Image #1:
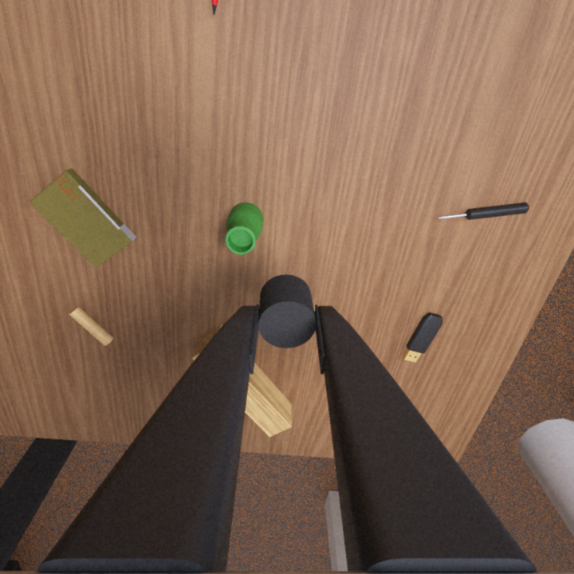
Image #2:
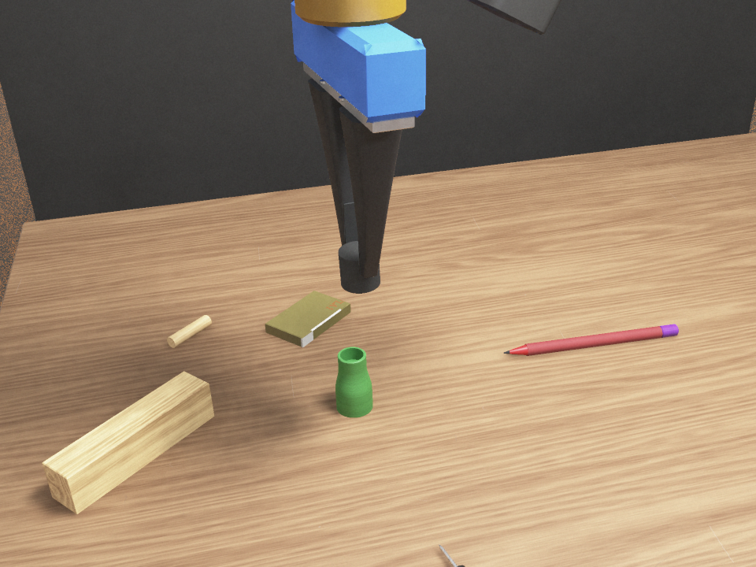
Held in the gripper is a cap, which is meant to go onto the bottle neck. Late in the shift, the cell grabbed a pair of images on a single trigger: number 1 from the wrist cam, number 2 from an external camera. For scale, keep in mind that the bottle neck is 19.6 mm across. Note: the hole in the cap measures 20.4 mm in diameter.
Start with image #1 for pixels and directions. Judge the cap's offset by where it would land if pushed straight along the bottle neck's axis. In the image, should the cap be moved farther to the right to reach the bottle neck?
No

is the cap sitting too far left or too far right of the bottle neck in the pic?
too far right

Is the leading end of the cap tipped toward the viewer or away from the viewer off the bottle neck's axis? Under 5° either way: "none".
none
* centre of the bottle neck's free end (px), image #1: [240, 240]
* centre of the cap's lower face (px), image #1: [285, 296]
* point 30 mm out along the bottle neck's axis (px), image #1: [235, 260]
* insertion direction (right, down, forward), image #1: [-0.01, -0.48, 0.88]
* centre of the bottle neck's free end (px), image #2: [351, 354]
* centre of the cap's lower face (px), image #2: [360, 283]
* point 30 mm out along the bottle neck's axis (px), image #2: [349, 317]
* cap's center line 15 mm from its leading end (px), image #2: [359, 262]
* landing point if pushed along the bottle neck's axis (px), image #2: [365, 377]
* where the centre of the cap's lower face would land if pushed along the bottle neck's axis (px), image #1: [284, 240]

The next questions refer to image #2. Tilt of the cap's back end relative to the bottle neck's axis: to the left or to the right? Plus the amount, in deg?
left, 1°
